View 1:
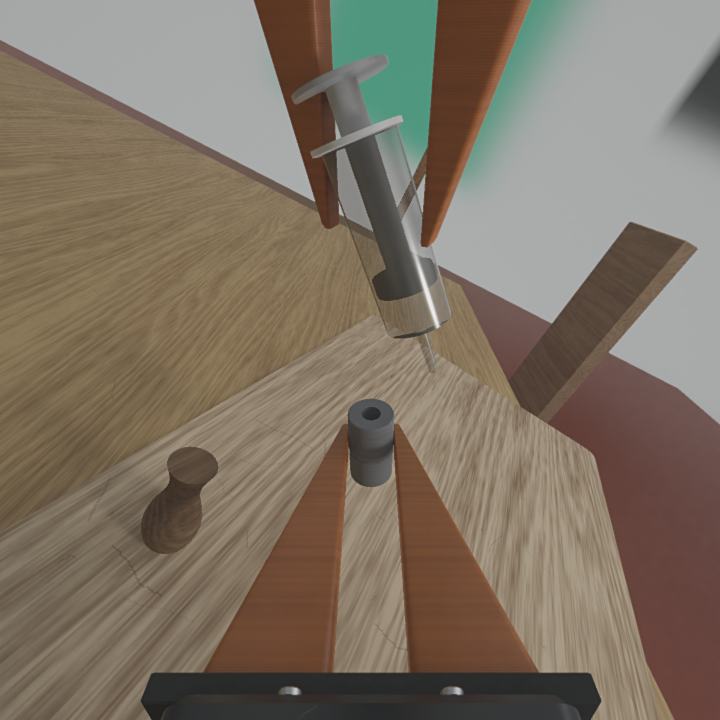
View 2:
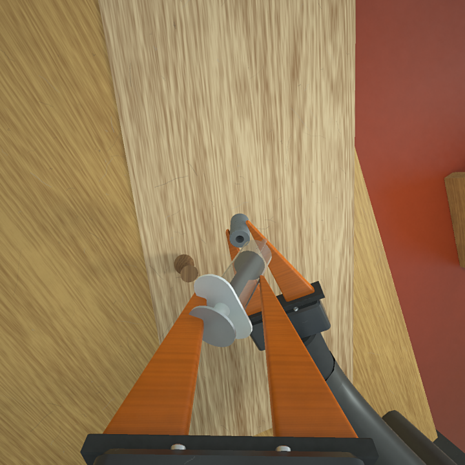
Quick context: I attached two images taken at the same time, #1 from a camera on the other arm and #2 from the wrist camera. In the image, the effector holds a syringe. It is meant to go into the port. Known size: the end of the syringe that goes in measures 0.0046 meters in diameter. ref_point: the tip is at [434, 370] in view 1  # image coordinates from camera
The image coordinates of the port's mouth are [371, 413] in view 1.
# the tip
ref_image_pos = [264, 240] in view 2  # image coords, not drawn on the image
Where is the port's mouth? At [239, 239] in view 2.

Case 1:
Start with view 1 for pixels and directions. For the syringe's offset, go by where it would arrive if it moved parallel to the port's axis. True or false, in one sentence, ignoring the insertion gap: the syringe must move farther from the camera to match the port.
False, it must not move farther from the camera.
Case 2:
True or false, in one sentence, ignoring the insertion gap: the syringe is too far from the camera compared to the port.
True, it is too far from the camera.
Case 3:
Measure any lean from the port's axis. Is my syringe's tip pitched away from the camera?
No.
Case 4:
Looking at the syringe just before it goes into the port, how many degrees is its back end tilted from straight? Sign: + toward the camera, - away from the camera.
-8°
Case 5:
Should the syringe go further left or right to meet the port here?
left
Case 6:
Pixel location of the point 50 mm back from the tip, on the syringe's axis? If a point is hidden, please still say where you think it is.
[392, 243]
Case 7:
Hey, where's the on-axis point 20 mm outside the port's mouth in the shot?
[371, 374]
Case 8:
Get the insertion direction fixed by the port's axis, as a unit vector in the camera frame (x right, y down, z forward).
[0.00, 0.80, 0.59]
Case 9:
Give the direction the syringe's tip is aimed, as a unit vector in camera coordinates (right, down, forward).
[0.34, 0.84, 0.42]
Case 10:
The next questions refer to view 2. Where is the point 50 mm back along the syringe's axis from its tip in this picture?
[243, 275]
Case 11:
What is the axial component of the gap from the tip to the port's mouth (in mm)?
21 mm
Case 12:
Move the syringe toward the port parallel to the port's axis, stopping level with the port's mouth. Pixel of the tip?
[263, 228]
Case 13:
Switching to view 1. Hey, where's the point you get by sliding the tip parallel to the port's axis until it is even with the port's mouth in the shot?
[429, 411]
